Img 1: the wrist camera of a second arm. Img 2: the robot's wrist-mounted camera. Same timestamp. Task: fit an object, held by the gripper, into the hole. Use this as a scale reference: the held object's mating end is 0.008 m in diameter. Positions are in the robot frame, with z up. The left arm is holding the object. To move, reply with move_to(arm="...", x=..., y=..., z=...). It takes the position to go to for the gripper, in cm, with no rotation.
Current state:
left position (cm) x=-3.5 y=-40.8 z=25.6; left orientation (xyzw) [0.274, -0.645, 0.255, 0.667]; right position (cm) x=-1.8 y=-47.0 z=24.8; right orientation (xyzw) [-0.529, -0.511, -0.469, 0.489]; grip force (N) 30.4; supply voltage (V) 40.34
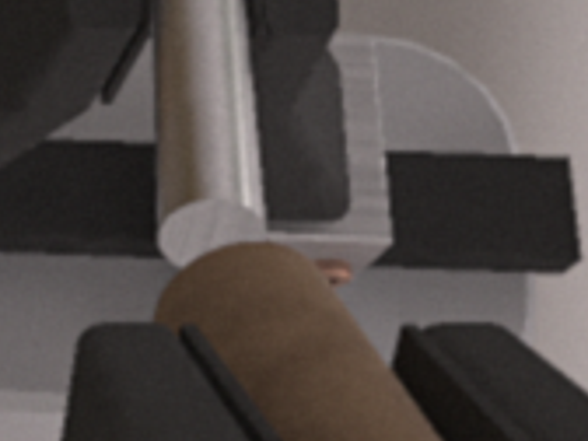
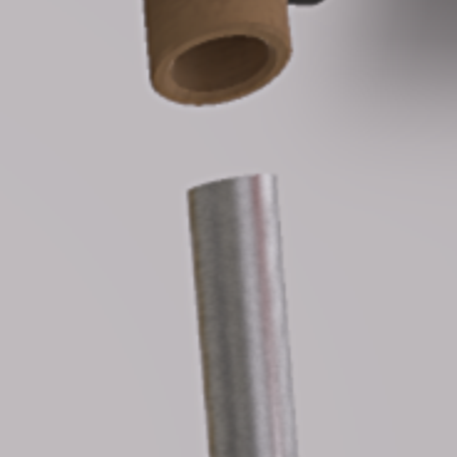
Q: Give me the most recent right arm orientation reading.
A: [-0.529, -0.511, -0.469, 0.489]
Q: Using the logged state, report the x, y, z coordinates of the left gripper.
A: x=-3.5 y=-40.8 z=25.6
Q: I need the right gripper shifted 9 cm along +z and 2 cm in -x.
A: move_to(arm="right", x=-3.8, y=-47.0, z=33.8)
